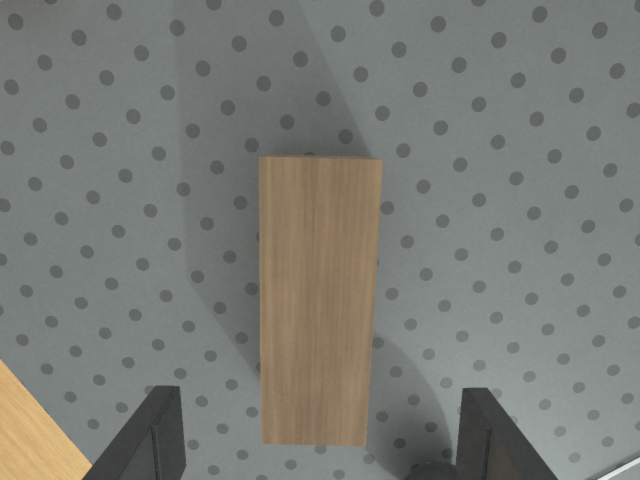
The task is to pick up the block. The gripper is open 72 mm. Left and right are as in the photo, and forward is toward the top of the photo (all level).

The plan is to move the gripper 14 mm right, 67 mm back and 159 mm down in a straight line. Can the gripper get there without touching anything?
No.
